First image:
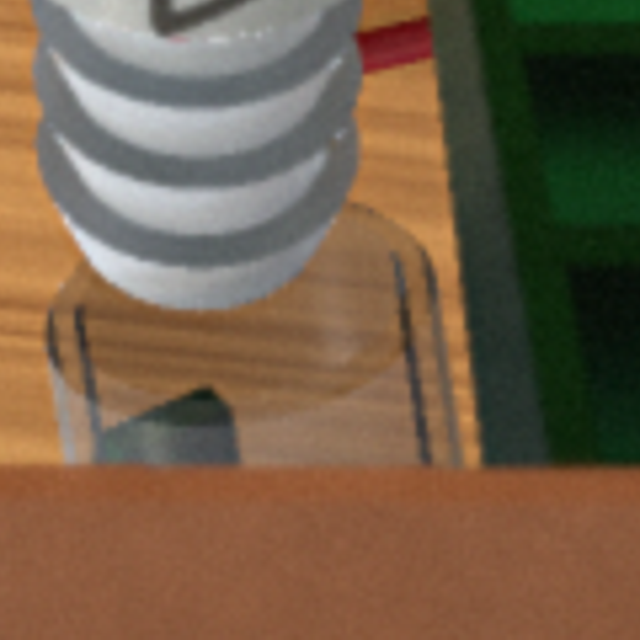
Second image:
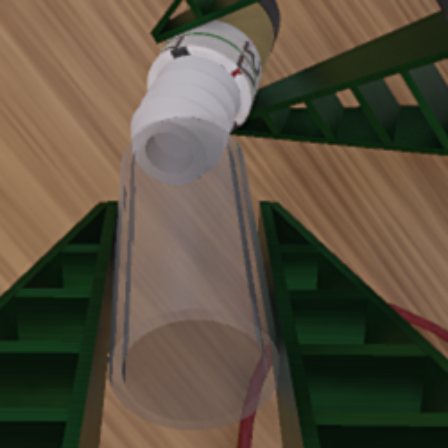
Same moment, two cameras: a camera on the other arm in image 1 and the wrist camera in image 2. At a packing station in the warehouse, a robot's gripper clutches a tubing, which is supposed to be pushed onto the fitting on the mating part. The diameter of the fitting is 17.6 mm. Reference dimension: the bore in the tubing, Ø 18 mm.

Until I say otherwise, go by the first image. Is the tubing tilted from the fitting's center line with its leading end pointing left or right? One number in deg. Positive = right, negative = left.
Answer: -8
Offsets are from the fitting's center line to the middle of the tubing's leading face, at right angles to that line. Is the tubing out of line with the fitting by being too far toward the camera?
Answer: Yes
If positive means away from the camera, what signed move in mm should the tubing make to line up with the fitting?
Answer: +2.7 mm
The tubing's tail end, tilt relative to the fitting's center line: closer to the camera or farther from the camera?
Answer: closer
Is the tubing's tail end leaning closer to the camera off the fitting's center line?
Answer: yes
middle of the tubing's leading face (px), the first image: (239, 295)
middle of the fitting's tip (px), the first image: (198, 208)
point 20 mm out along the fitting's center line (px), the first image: (200, 485)
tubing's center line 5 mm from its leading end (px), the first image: (252, 384)
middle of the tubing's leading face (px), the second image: (183, 168)
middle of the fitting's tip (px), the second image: (168, 153)
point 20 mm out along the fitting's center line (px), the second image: (132, 228)
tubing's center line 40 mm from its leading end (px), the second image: (193, 357)
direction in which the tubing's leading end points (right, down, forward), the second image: [0.00, -0.46, 0.89]
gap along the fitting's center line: 3.2 mm
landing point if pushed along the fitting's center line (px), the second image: (187, 157)
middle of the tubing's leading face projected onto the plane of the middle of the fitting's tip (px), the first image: (239, 248)
